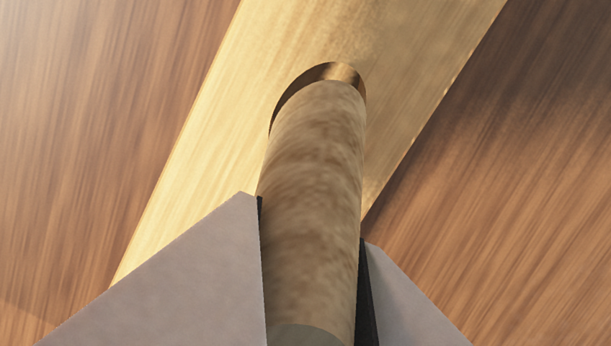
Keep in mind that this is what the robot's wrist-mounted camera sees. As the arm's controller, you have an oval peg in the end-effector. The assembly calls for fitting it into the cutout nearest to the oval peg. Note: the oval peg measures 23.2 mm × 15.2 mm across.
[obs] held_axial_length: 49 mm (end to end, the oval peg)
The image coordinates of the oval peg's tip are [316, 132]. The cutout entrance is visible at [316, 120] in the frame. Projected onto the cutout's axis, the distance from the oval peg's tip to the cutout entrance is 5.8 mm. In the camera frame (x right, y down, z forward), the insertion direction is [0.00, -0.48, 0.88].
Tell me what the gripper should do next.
Swing the oval peg's rear end 7 degrees right and 11 degrees closer to the camera, pivoting on its tip. Then push it straight in.

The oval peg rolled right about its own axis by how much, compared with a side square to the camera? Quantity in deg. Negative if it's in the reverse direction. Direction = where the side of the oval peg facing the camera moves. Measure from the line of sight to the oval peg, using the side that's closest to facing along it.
19
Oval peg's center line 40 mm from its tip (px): [287, 319]
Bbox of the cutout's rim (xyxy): [268, 62, 366, 173]
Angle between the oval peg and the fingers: 13 degrees
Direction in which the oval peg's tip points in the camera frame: [0.11, -0.64, 0.76]
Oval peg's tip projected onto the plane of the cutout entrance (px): [315, 119]
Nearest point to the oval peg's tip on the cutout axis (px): [317, 134]
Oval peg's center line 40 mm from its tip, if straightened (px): [321, 274]
